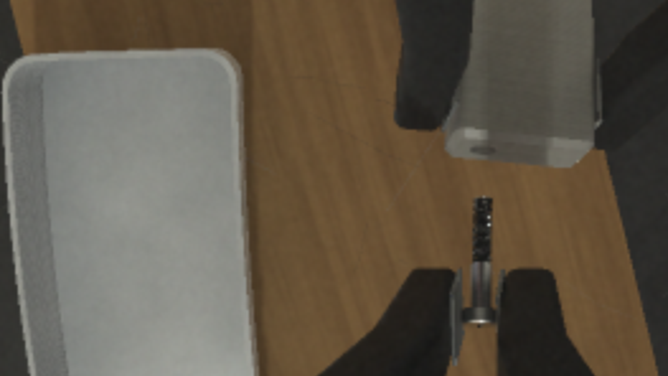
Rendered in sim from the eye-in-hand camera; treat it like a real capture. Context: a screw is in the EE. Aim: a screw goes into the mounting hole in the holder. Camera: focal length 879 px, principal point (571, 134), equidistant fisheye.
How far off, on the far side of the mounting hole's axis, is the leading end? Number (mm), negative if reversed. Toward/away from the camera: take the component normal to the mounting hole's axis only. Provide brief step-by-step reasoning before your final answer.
Leading end at (483, 199), mounting hole at (483, 150)
Gap along the axis ≈ 8.9 mm
Pushed straight in, it lands at (484, 155)
Its miss has a component of 5.6 px away from the camera
Scale that way ≈ 1.66 px/mm
Offset = 5.6 / 1.66 = 3.4 mm
So: 3.4
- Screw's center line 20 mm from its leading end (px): (481, 299)
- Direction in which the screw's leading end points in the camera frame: [-0.01, -0.93, 0.36]
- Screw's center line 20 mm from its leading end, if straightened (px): (481, 299)
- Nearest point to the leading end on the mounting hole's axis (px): (481, 194)
